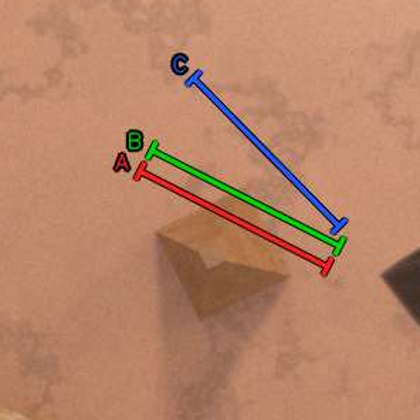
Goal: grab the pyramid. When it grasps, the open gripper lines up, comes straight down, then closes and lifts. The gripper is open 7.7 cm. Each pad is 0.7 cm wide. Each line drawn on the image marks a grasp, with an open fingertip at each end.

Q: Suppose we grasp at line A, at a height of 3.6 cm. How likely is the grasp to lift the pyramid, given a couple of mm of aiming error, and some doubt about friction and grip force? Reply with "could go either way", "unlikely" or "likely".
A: unlikely
